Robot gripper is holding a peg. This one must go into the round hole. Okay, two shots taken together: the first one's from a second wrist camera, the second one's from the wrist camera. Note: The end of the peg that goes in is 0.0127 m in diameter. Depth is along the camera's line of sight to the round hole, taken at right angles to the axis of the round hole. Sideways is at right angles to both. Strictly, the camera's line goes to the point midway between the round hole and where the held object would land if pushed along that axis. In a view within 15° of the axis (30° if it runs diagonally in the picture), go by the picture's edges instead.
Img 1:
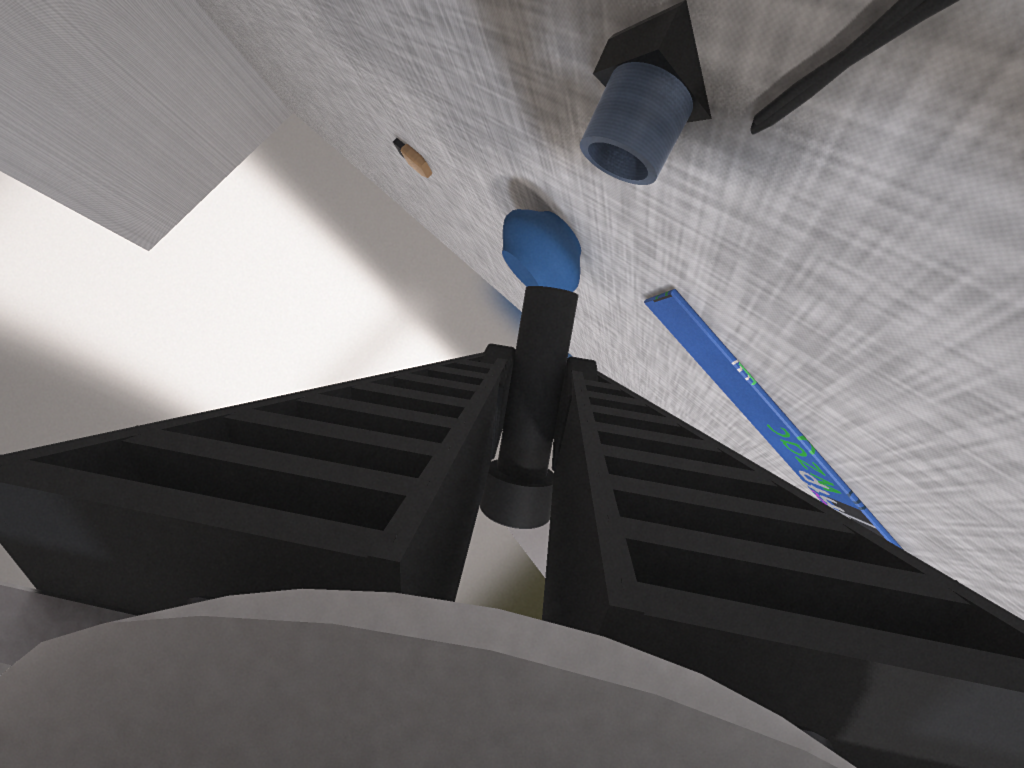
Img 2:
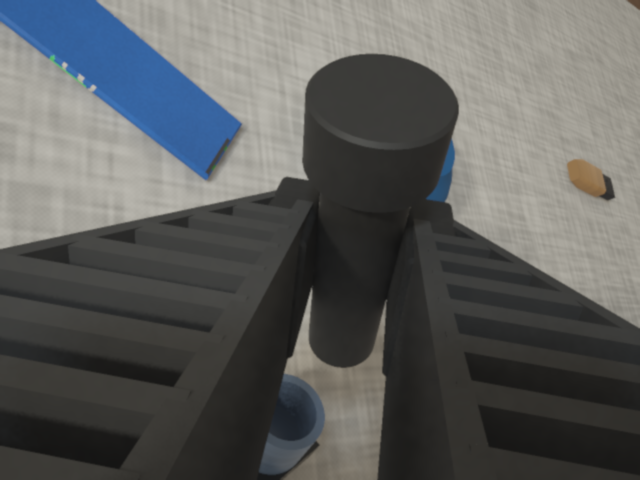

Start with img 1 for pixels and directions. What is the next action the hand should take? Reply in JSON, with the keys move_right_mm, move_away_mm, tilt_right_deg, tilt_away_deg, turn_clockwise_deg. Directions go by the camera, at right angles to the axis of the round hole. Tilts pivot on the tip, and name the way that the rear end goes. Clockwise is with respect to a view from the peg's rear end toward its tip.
{"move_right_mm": 0.3, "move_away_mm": 0.1, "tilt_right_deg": -17, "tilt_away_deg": 8, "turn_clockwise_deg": 0}
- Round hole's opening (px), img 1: (617, 162)
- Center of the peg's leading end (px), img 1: (551, 291)
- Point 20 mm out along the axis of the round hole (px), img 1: (574, 250)
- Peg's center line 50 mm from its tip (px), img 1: (518, 491)
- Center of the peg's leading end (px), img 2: (341, 337)
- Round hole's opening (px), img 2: (287, 410)
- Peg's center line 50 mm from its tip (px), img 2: (376, 130)
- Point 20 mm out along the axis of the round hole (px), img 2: (319, 364)
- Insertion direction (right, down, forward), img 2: [-0.37, 0.65, 0.66]
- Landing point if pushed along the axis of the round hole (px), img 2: (288, 410)
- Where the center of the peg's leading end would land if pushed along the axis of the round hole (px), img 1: (616, 161)
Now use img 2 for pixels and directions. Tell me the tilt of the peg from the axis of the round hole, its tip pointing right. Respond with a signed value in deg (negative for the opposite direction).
13.3
